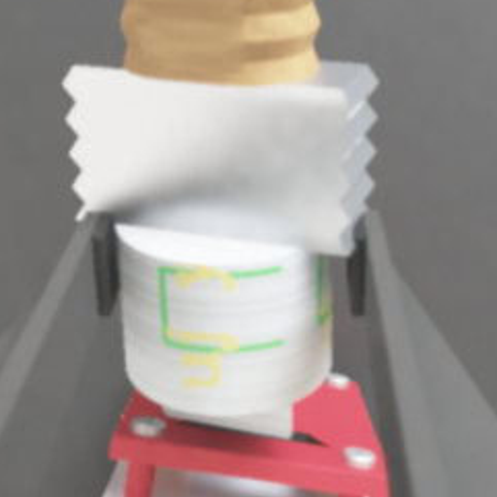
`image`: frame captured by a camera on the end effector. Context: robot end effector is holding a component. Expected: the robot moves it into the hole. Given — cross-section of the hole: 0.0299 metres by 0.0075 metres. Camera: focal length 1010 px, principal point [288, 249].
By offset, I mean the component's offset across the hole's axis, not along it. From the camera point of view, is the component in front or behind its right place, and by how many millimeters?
In front, 9.0 mm

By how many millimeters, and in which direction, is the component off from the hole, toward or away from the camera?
9.0 mm toward the camera

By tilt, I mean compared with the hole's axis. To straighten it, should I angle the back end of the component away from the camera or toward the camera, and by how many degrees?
Away from the camera, 18 degrees

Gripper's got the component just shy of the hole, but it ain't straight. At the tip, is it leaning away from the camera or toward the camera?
Away

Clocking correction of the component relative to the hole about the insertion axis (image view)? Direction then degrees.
CCW 18 deg

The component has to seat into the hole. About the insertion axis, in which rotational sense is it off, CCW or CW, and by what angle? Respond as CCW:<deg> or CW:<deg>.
CW:18

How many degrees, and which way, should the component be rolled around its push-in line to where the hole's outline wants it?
18° counterclockwise.

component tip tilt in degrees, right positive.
9

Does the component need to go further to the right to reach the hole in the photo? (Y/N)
Y

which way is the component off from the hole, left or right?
left

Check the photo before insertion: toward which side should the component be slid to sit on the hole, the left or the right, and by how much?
The right, 4.4 mm
